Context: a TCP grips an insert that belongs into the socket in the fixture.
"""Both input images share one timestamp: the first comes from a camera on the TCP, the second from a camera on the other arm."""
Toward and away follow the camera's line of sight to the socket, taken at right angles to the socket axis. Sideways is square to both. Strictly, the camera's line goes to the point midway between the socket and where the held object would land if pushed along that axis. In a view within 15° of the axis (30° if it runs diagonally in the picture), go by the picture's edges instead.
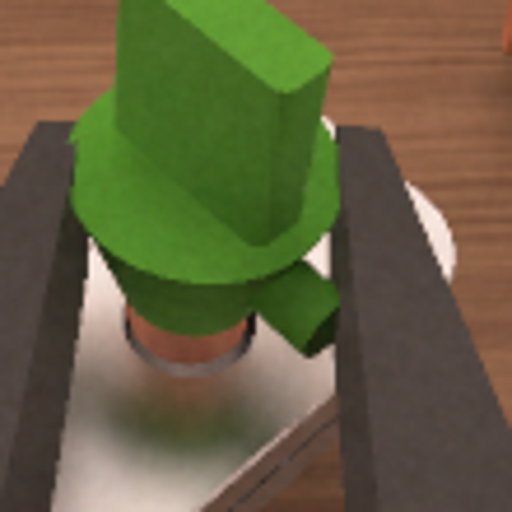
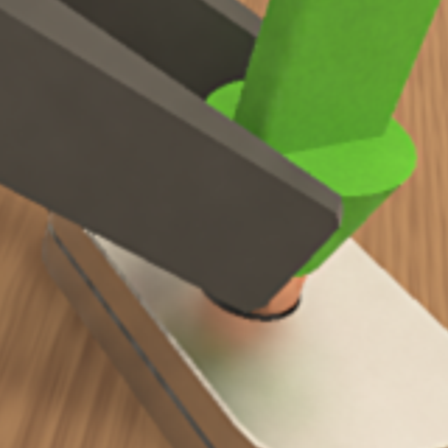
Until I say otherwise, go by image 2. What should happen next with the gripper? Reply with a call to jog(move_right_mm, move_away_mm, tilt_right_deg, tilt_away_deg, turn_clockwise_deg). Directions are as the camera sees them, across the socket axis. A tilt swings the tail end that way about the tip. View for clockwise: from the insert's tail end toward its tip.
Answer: jog(-0.3, -0.2, 0, 1, 0)

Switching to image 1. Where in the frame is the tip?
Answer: (187, 315)

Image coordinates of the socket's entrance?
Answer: (189, 319)

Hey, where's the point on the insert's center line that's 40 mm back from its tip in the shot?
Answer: (220, 37)

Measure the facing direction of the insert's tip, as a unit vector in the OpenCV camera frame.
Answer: [-0.10, 0.65, 0.75]

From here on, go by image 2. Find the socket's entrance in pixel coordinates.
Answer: (249, 286)

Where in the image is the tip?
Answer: (252, 285)

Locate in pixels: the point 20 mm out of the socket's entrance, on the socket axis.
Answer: (295, 159)

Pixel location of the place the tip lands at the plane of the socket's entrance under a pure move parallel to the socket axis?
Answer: (251, 286)

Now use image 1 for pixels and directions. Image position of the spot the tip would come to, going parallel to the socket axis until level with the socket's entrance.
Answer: (187, 316)

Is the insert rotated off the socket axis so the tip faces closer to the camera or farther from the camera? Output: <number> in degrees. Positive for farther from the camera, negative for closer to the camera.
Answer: 0
